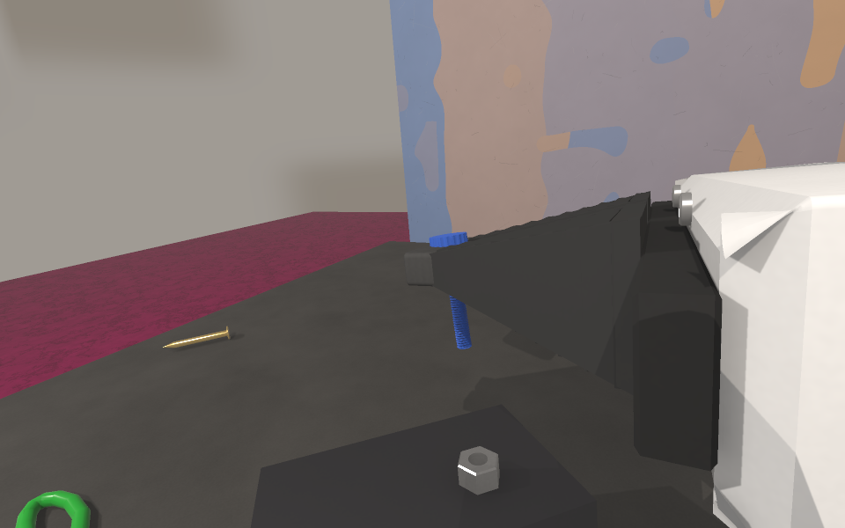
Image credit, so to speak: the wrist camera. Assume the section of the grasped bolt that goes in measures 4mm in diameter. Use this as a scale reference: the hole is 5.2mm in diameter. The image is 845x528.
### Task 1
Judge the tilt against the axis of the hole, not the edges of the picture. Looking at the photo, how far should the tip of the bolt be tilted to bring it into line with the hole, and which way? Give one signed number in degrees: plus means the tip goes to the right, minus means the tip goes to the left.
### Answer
-3°

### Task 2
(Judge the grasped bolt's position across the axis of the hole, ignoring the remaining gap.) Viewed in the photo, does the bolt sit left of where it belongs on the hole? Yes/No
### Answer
Yes

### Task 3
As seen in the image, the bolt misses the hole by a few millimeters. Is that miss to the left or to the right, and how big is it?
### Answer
To the left, 0.9 mm

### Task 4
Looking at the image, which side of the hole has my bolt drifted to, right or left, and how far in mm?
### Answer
Left, 0.9 mm

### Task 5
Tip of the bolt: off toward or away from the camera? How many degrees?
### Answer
Toward, 2°

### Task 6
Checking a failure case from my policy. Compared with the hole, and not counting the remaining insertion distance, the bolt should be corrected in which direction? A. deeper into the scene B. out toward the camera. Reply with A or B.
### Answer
B

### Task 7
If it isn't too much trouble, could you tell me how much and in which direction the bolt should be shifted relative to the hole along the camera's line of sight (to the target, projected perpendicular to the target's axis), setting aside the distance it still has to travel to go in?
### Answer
3.8 mm toward the camera
